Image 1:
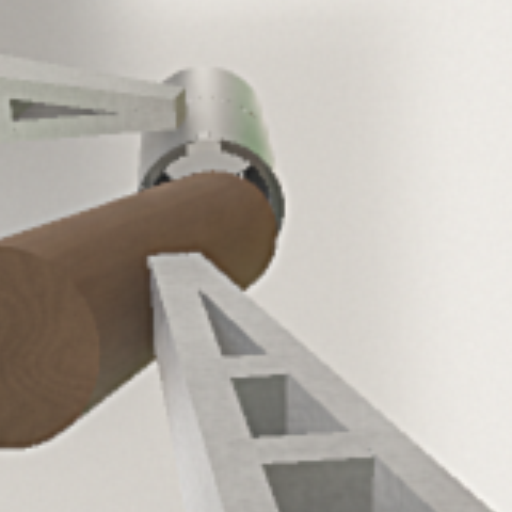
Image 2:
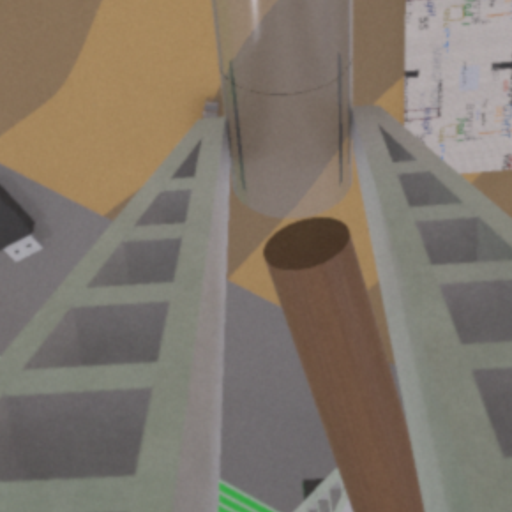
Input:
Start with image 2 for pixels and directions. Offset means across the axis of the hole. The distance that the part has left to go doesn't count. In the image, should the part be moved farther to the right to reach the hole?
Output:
No
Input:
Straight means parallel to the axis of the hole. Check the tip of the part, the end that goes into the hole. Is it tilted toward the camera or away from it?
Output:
Away from it
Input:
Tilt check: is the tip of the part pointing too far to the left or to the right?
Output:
left
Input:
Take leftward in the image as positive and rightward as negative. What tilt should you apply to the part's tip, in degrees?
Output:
-13°
